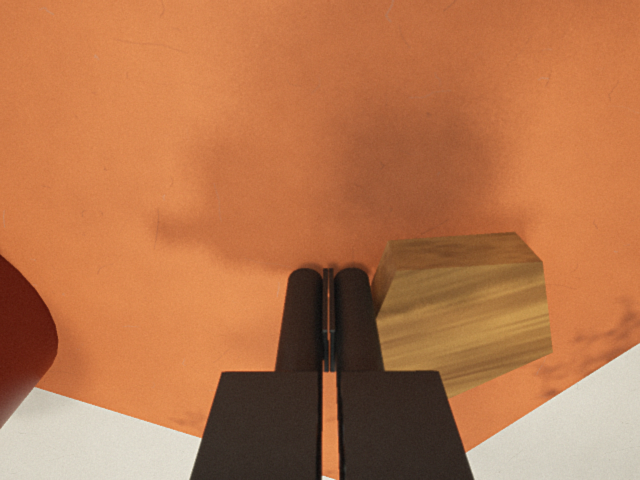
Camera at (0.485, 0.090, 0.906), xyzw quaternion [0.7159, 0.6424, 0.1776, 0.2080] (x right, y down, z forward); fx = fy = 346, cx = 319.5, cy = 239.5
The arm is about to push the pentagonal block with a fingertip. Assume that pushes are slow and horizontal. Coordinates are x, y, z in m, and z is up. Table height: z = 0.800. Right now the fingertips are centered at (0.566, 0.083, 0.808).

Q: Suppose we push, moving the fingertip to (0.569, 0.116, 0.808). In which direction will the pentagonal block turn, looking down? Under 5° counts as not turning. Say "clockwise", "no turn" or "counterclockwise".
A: clockwise

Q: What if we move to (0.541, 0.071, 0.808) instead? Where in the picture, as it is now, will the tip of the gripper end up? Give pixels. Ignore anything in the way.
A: (284, 231)

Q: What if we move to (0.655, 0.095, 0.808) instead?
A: (369, 423)
